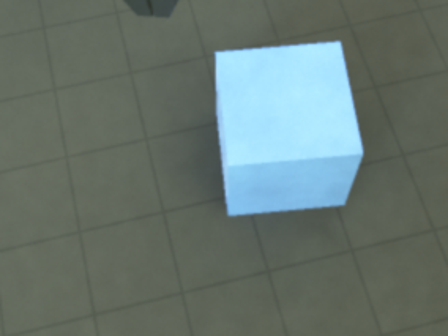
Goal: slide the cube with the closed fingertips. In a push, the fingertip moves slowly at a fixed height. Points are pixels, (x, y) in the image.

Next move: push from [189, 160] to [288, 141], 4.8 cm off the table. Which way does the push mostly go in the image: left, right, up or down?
right

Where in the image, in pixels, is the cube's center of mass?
[282, 131]

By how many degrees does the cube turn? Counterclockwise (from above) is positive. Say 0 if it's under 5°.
31
